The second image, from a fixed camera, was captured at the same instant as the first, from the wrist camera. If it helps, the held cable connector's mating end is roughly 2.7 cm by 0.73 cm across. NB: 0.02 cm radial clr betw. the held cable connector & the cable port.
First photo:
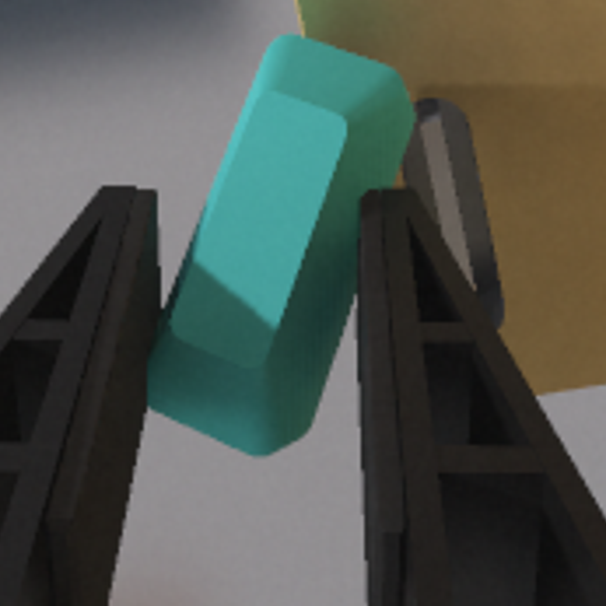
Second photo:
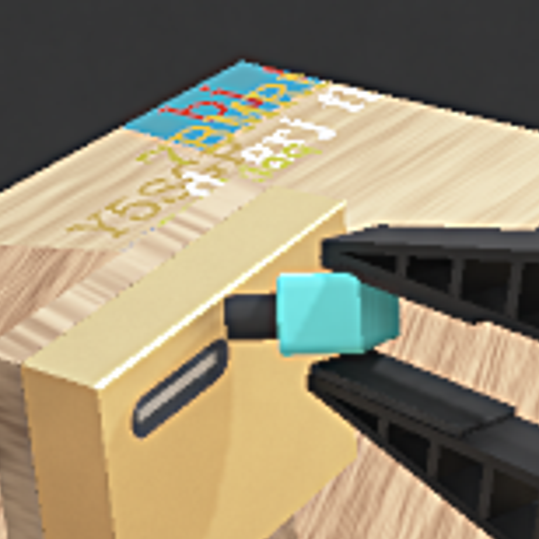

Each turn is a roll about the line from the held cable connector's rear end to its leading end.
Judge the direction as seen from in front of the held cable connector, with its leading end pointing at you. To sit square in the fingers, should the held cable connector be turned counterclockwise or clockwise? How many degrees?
21° clockwise
